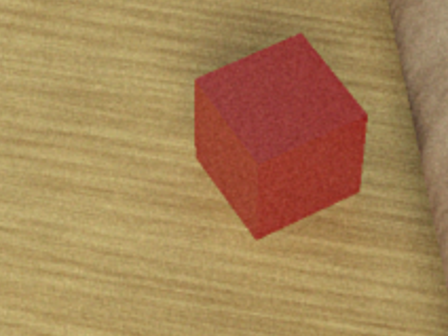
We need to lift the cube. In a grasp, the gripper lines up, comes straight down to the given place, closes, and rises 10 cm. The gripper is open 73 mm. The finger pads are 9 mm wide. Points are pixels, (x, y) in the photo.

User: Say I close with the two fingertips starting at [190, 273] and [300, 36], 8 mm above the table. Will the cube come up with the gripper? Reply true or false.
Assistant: true
